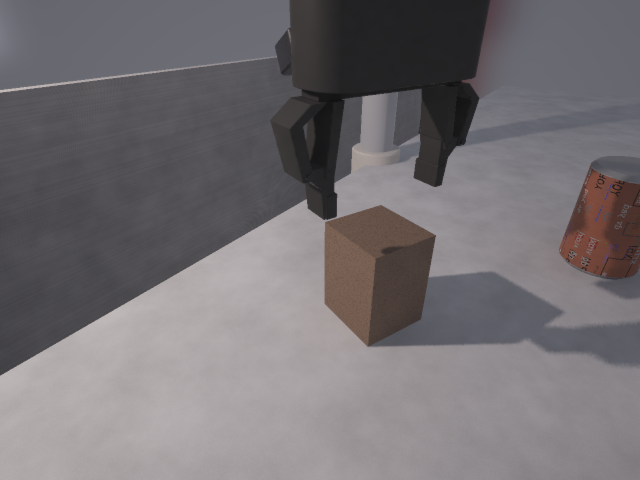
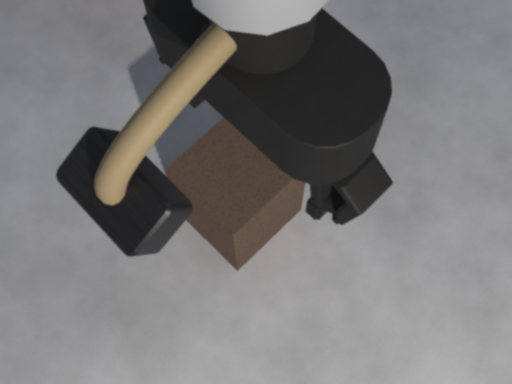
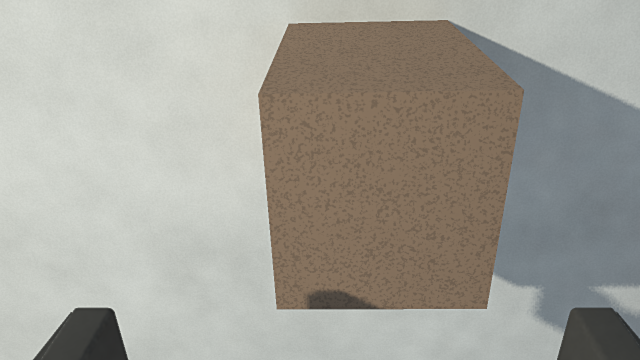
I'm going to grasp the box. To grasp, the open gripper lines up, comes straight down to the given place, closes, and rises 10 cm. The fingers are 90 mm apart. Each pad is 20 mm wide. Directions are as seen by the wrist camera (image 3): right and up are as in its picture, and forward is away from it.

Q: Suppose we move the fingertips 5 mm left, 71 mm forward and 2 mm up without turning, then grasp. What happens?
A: A finger hits the box on the way in.
